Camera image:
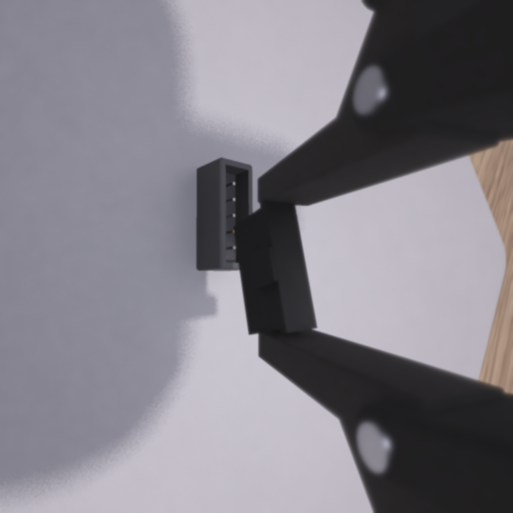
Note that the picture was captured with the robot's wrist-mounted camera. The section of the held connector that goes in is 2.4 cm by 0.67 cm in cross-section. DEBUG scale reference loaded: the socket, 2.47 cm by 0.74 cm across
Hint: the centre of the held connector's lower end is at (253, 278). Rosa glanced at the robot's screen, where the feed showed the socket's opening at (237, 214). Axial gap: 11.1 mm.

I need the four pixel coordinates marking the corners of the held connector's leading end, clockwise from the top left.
(232, 227), (257, 228), (274, 331), (247, 335)

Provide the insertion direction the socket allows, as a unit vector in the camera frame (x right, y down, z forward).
[-0.65, 0.06, 0.76]

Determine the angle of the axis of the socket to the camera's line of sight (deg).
39

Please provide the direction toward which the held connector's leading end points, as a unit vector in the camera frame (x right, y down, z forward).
[-0.51, 0.26, 0.82]

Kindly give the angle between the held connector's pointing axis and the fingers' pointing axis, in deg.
17

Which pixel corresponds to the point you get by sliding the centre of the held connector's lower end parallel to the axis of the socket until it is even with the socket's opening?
(224, 279)

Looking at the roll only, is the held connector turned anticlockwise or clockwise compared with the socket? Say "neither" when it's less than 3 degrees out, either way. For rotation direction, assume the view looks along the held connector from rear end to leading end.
neither

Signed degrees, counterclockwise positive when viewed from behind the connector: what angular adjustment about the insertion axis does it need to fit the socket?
-2

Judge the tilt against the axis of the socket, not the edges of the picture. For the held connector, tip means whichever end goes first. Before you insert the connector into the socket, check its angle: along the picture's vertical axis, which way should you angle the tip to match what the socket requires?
Up

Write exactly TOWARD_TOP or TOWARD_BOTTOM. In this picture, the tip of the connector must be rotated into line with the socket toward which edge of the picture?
TOWARD_TOP

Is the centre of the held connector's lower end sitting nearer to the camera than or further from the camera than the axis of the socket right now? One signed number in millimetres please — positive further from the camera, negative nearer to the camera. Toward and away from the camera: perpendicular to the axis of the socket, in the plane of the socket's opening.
-7.1

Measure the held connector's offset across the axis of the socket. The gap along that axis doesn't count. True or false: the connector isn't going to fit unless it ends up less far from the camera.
False

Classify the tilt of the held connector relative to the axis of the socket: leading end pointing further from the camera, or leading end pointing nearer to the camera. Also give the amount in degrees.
7 degrees further

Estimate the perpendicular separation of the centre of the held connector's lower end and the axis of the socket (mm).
17.2
